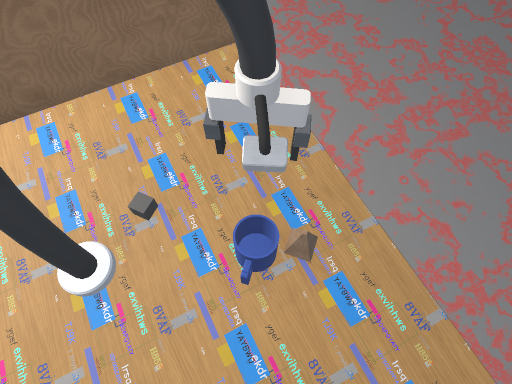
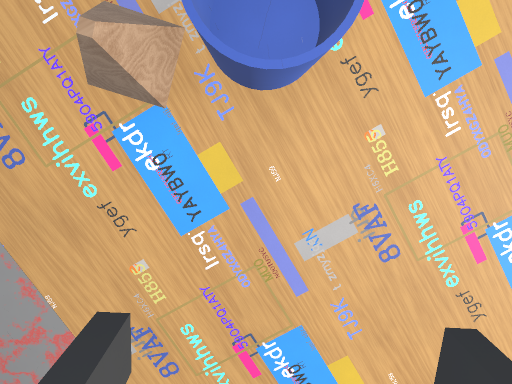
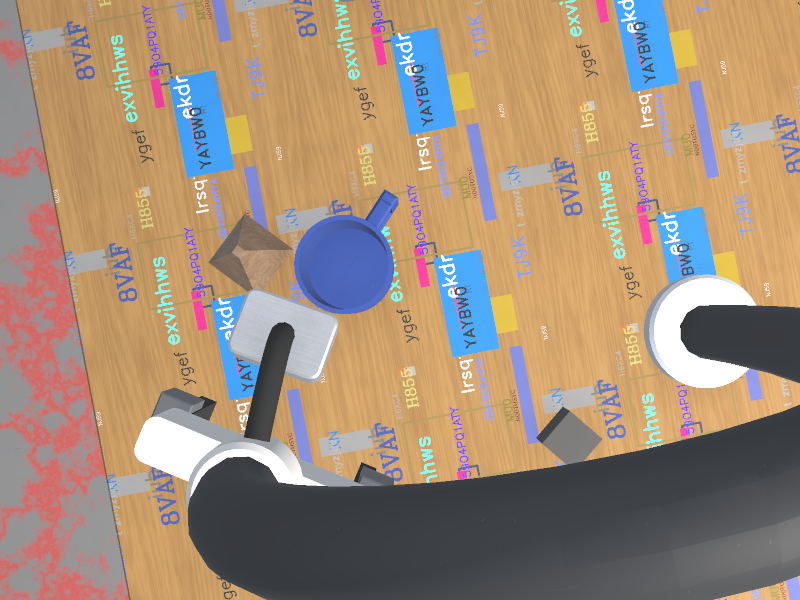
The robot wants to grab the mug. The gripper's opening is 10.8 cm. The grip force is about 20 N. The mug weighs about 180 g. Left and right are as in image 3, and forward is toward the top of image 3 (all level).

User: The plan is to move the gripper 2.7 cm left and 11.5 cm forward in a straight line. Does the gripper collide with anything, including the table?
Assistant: No
